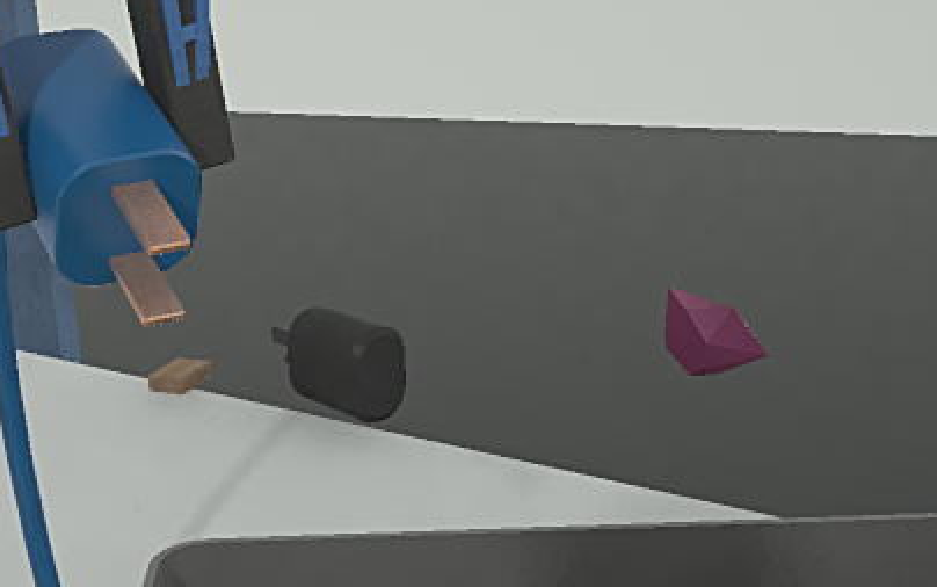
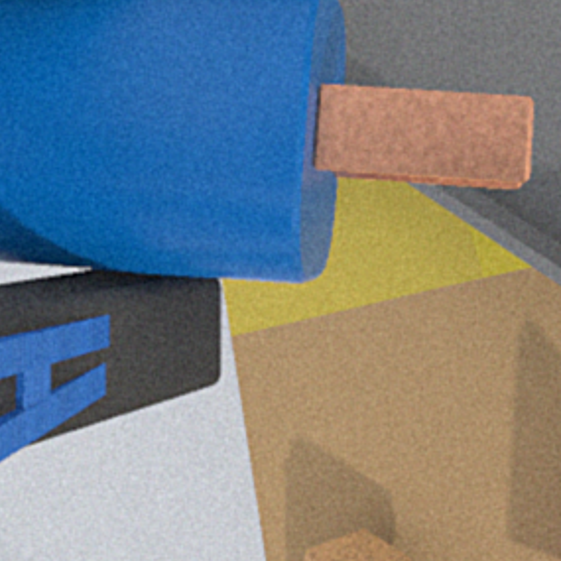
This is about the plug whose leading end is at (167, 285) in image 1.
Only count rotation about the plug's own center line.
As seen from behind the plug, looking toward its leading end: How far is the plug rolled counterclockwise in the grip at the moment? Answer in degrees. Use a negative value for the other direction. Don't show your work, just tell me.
6
